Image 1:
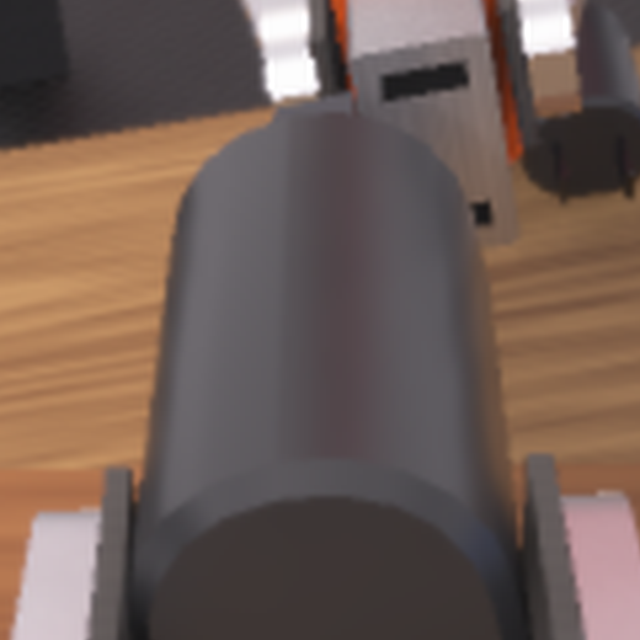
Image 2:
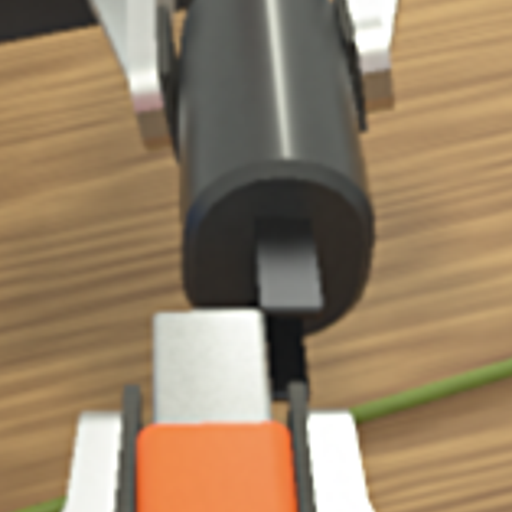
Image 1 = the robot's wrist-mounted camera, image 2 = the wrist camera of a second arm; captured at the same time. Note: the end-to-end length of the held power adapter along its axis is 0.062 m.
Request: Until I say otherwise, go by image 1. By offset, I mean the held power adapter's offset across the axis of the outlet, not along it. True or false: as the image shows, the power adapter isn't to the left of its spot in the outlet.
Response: False
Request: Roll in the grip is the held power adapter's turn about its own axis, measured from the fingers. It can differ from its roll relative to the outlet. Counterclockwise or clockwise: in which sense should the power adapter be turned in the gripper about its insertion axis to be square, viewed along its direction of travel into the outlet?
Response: Clockwise
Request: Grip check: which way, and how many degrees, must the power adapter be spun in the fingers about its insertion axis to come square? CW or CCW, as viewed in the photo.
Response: CW 12°
